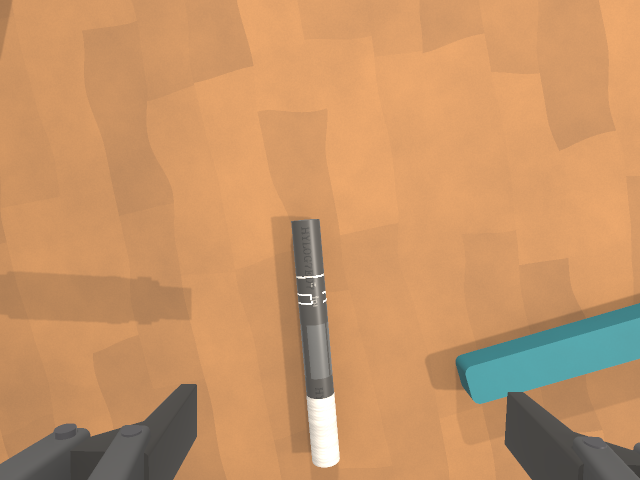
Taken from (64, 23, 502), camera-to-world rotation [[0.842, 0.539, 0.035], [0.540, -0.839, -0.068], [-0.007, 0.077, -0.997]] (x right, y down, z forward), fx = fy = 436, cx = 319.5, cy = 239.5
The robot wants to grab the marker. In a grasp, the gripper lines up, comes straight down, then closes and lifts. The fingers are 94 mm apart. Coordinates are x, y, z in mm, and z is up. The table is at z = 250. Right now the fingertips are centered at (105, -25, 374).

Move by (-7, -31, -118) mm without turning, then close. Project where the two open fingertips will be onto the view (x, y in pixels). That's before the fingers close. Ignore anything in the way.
(218, 353) and (380, 357)

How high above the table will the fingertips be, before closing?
6 mm

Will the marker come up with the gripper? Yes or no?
Yes

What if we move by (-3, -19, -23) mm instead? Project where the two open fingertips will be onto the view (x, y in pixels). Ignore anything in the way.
(181, 417) and (441, 424)

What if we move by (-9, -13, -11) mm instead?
(162, 414) and (446, 421)

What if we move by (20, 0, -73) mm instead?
(276, 360) and (476, 365)

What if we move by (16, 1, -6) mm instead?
(246, 427) and (541, 435)

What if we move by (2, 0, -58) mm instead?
(238, 351) and (453, 356)

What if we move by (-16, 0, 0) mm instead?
(151, 382) and (461, 390)

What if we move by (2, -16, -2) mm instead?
(176, 453) and (478, 460)
